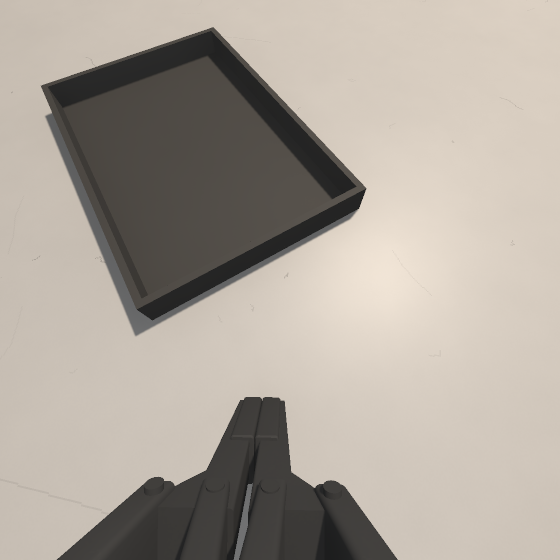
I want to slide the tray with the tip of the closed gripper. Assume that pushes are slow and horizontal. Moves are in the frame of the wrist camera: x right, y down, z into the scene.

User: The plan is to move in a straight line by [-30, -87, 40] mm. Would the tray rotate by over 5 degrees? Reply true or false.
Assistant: false

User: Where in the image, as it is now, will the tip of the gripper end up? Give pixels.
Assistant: [214, 234]
